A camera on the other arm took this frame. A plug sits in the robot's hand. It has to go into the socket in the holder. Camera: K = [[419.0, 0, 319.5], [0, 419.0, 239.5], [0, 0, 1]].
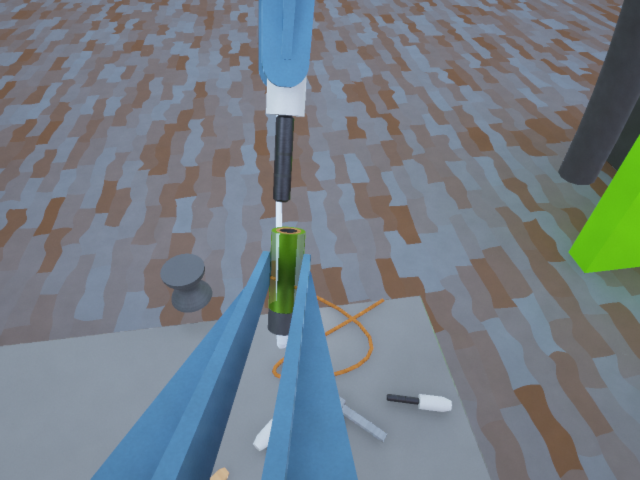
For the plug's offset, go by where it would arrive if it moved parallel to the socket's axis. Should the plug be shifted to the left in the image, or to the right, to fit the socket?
It should be shifted to the right.

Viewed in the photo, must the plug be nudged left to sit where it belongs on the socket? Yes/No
No

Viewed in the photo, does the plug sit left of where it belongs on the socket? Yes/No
Yes

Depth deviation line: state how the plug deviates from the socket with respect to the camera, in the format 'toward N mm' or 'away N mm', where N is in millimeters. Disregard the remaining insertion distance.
toward 2.7 mm

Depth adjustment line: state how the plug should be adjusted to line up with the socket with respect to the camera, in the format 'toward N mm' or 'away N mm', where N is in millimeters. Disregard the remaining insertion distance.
away 2.7 mm

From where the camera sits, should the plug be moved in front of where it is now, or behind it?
behind
